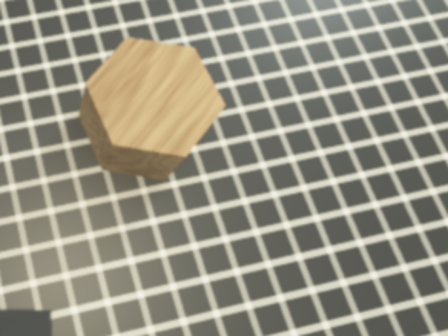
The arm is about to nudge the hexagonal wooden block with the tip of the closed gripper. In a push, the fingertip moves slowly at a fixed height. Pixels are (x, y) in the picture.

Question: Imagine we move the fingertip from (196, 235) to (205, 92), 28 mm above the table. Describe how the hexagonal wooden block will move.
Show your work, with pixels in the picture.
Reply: In the picture, it goes mostly up.
The center of mass is at (146, 110). Projected to the push's height, it's at (151, 100).
The push's line passes right of the center of mass.
Pushing up, right of the center of mass, turns it counterclockwise.
Answer: It slides, and turns counterclockwise by about 35° (seen from above).
